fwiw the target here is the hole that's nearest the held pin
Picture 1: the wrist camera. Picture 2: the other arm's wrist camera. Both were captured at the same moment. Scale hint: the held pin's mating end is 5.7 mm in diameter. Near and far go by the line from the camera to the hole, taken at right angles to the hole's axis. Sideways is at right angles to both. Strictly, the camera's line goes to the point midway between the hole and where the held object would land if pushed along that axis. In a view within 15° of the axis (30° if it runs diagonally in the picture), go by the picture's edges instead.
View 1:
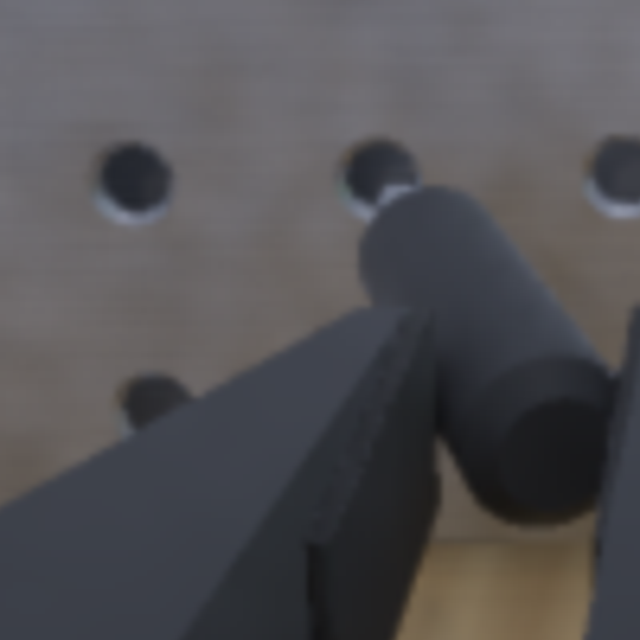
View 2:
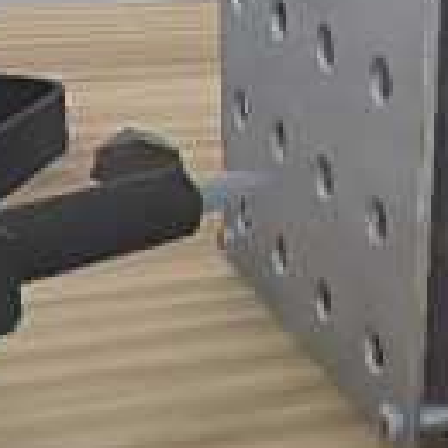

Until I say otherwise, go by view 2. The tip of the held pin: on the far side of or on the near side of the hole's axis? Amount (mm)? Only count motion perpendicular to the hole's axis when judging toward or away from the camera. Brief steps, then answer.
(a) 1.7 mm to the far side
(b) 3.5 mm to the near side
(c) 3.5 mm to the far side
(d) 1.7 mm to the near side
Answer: View 2: leading end at (269, 178), hole at (323, 177)
View 1: leading end at (388, 191), hole at (378, 179)
Let g be the gap along the axis, d the offset away from view 2's camera, and s the offset downward in view 2
s ≈ -1.0 mm
In view 2 it looks 8.7 mm out along the axis: 0.94 g + 0.35 d = 8.7
In view 1 it looks 0.4 mm out along the axis: 0.34 g + 0.75 d + 0.56 s = 0.4
Solving: g = 10.6 mm, d = -3.5 mm
Answer: b
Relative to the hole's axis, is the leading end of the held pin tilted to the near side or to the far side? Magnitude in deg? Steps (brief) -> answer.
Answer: If it were straight, the held pin would be seen about 72° from end-on
It's seen about 54° from end-on
Its rear end leans 72 - 54 = 18° to the near side, so its leading end points to the far side
Answer: far side, 18°
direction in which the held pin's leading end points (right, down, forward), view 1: [-0.35, -0.24, 0.90]
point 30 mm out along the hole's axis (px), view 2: (148, 197)
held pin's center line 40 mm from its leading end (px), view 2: (55, 235)
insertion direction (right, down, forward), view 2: [0.92, -0.14, 0.35]
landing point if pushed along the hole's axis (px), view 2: (330, 171)
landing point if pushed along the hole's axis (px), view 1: (409, 157)
